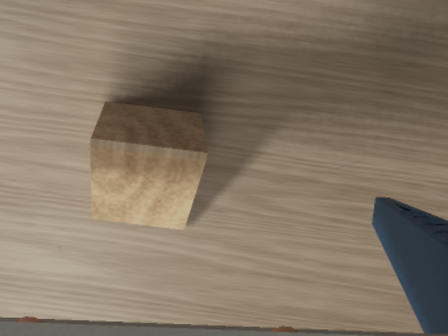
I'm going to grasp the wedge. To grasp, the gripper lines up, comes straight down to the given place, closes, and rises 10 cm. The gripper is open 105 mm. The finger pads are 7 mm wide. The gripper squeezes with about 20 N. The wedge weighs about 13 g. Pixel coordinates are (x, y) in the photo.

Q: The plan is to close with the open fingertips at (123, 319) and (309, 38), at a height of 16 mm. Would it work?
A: No
